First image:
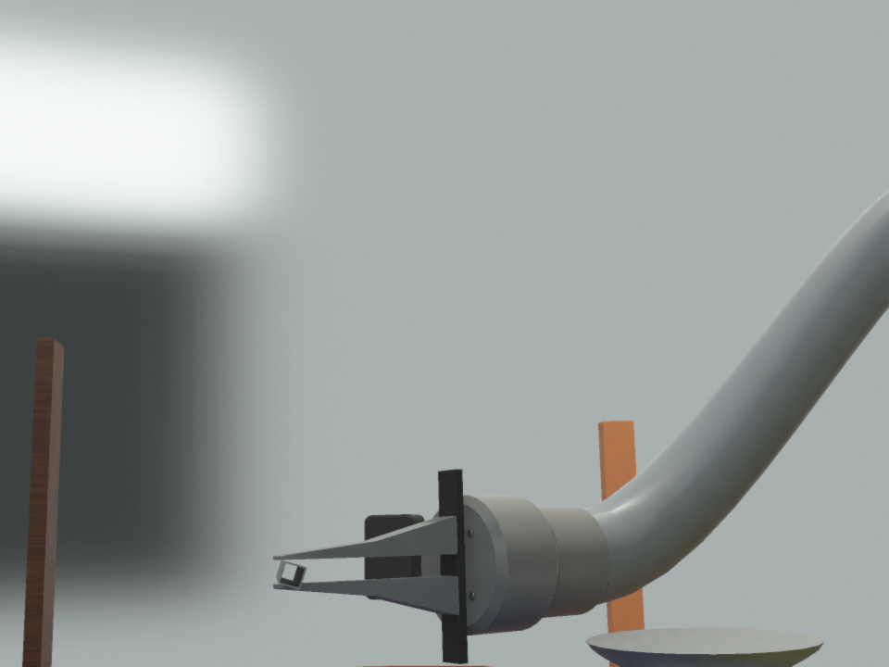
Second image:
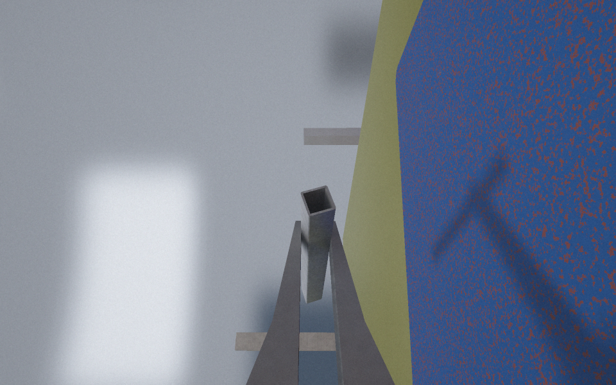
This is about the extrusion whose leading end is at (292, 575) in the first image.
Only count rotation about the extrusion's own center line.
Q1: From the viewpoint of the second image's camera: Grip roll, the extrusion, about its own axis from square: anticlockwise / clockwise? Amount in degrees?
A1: anticlockwise, 18°

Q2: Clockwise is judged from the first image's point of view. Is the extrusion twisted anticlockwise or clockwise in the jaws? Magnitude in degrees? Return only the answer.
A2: clockwise, 18°

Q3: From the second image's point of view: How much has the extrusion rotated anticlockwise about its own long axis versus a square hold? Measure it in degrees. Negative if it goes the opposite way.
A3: 18

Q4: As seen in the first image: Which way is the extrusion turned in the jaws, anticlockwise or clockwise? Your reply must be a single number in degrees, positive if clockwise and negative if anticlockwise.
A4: 18
